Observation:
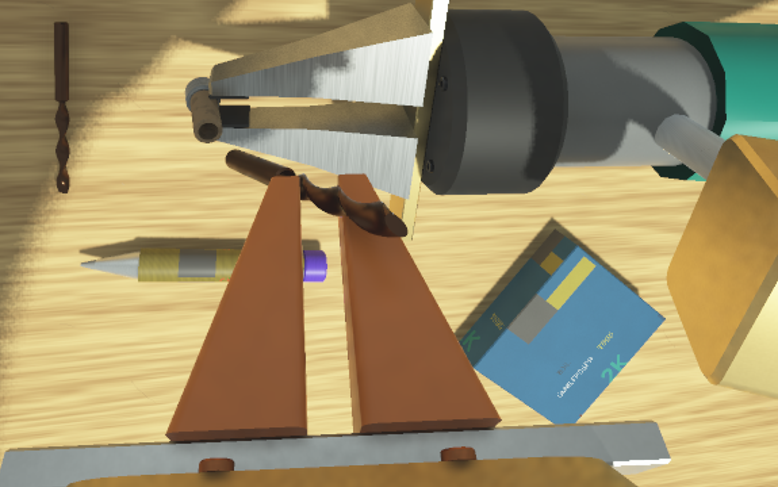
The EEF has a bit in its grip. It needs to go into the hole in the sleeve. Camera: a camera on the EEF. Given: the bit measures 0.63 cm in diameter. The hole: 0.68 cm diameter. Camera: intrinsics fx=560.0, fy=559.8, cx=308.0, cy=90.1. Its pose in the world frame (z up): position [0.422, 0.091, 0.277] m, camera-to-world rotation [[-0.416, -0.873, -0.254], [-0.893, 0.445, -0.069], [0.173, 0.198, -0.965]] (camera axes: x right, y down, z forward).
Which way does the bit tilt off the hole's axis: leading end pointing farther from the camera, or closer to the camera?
farther

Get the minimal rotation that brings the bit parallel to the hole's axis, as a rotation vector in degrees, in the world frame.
[-22, -15, -5]

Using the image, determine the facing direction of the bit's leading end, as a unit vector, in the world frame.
[0.00, 0.34, -0.94]

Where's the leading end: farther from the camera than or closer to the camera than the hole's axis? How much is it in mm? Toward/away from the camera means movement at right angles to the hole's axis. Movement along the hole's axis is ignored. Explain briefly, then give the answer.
Leading end at [234, 159], hole at [208, 131]
Gap along the axis ≈ 22.4 mm
Pushed straight in, it lands at [226, 122]
Its miss has a component of 5.0 px closer to the camera
Scale that way ≈ 2.52 px/mm
Offset = 5.0 / 2.52 = 2.0 mm
Final answer: closer, 2.0 mm

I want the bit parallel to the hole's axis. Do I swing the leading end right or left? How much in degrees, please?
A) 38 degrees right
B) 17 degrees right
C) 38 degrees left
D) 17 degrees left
B

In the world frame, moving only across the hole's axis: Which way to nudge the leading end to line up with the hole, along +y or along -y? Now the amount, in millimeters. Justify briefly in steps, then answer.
Move right ≈ -6.4 mm, along [-0.28, -0.96, -0.03]
Move farther from the camera ≈ 2.0 mm, along [-0.92, 0.28, -0.27]
y: -6.4 × -0.96 + 2.0 × 0.28 = 6.7 mm
Final answer: +y, 6.7 mm

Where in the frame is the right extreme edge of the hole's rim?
[218, 129]

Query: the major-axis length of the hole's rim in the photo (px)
20 px

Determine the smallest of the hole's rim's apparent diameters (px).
17 px

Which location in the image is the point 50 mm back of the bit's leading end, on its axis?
[310, 190]

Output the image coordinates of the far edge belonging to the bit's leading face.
[236, 166]

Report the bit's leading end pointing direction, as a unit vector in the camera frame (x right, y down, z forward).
[-0.46, -0.03, 0.88]

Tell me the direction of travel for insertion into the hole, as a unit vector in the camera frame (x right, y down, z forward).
[-0.24, -0.45, 0.86]

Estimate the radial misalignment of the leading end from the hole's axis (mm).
6.7 mm
